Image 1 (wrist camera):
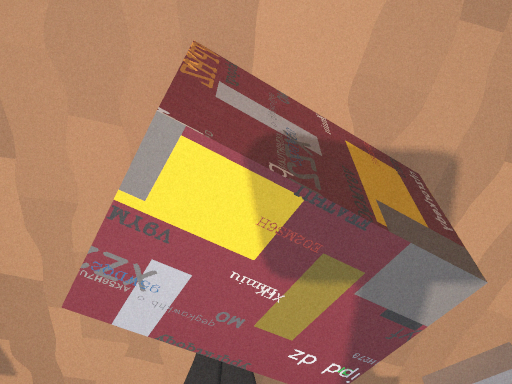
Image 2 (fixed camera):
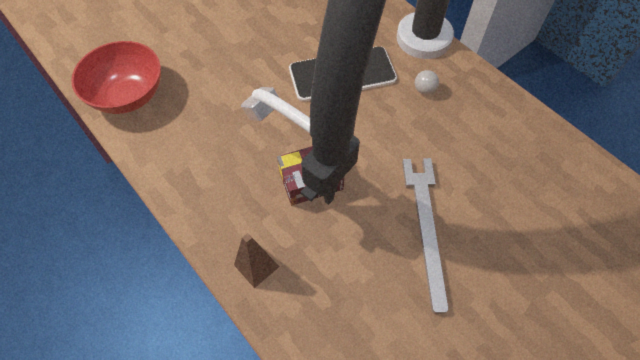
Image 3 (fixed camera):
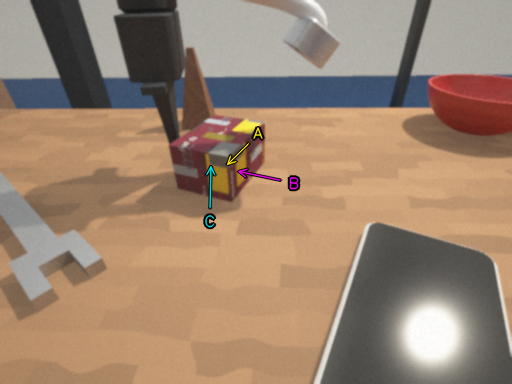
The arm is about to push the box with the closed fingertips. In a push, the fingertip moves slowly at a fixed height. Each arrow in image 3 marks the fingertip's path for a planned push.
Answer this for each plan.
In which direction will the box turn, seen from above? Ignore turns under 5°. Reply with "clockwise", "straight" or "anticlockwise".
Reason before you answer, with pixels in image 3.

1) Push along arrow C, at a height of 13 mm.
Center of mass: [222, 154]
Path: [210, 207] to [210, 166]
Looking along the push, its line passes 12 mm left of the center of mass.
Pushing on the left turns it clockwise.
Answer: clockwise
